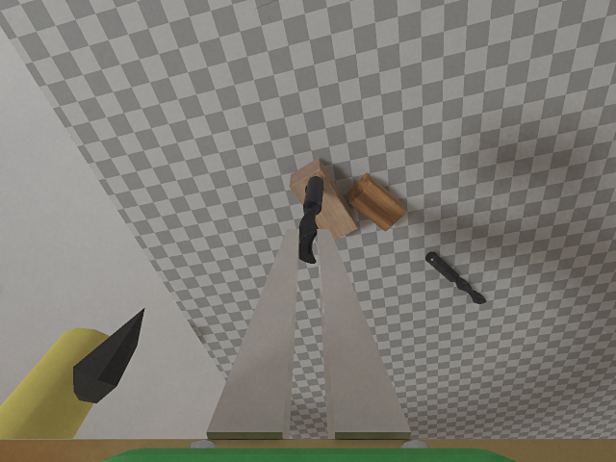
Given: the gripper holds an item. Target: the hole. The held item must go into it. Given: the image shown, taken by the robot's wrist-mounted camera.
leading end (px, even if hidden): (315, 183)
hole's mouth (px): (314, 190)
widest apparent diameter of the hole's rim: 19 px
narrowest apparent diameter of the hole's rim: 18 px
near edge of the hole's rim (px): (314, 181)
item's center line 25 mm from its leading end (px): (313, 196)
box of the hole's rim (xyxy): [305, 181, 324, 199]
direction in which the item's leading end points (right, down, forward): [0.08, -0.52, 0.85]
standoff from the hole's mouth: 6 mm
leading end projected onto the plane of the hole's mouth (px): (315, 180)

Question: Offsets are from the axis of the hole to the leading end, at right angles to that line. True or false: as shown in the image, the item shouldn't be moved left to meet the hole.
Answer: False

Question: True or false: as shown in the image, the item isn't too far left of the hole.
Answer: True

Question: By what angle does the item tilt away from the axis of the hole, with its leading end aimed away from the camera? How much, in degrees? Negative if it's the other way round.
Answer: 1

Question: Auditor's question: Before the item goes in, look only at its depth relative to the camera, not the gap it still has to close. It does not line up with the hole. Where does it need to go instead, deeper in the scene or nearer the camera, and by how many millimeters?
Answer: Deeper in the scene, 9 mm

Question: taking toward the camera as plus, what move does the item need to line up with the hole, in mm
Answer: -9 mm

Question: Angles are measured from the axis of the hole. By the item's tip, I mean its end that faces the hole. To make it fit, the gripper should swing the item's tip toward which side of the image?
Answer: Left

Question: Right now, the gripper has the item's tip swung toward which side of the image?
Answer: Right
